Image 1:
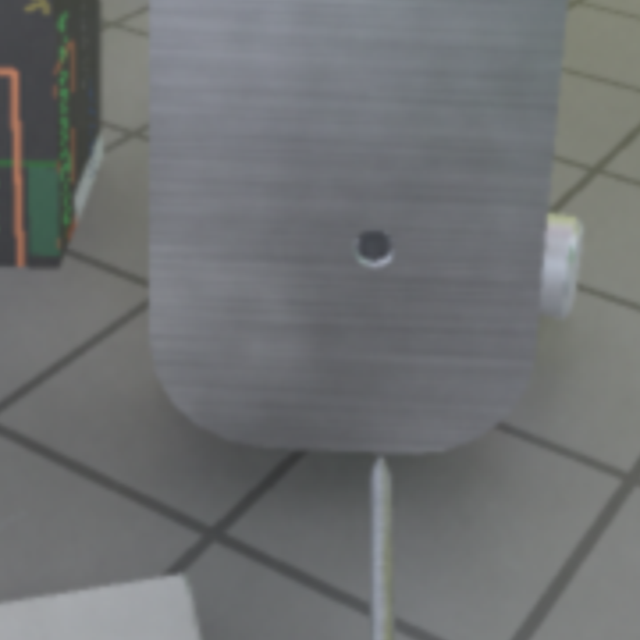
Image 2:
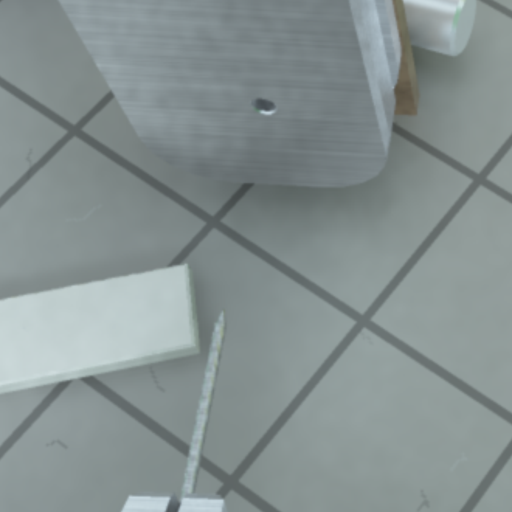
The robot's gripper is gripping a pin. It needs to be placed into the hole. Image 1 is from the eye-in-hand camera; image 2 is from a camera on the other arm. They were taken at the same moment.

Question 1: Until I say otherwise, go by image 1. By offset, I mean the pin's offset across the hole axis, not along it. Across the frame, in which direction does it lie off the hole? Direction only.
right
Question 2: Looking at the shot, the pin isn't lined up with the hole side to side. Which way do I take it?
Left
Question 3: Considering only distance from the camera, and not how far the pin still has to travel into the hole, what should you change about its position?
Move it farther from the camera
